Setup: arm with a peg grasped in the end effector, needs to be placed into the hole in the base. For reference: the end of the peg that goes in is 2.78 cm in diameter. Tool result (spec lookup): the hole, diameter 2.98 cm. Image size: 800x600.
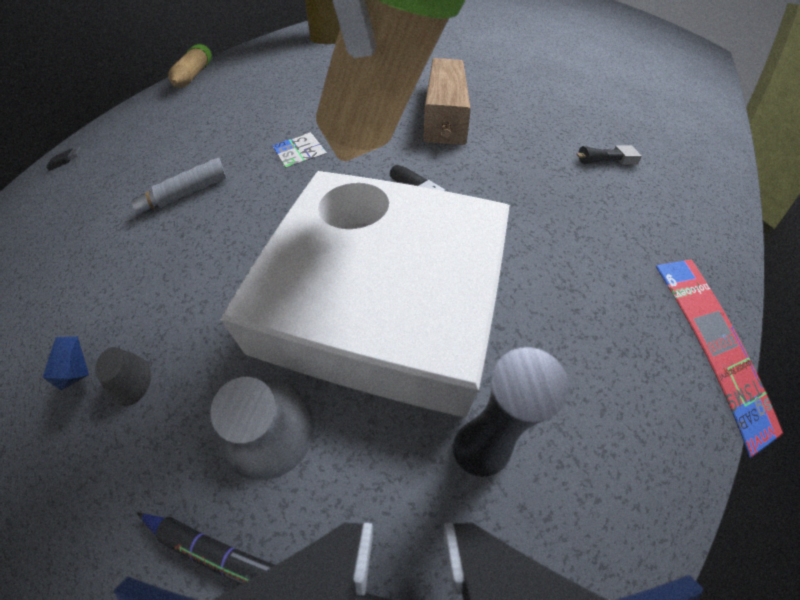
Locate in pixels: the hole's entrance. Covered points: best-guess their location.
(353, 204)
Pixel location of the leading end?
(343, 155)
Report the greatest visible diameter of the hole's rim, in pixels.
71 px
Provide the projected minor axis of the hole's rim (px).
46 px
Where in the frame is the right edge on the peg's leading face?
(352, 156)
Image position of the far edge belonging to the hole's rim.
(350, 183)
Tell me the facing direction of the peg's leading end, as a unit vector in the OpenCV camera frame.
[-0.35, 0.43, 0.83]
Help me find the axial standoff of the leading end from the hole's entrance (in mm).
23.5 mm
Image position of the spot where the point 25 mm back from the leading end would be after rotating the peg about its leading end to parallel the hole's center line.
(337, 96)
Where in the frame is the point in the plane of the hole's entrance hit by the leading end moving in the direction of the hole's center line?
(349, 201)
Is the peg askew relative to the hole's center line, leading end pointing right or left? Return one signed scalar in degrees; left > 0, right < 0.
18
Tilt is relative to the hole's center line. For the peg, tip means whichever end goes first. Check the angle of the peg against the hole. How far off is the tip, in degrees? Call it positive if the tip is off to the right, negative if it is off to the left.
-18°
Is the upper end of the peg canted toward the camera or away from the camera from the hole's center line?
toward
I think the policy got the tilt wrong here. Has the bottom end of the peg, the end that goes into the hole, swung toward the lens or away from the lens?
away
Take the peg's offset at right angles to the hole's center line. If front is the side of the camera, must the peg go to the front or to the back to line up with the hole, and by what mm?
To the front, 2.0 mm.
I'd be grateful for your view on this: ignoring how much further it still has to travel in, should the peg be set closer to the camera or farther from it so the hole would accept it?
closer
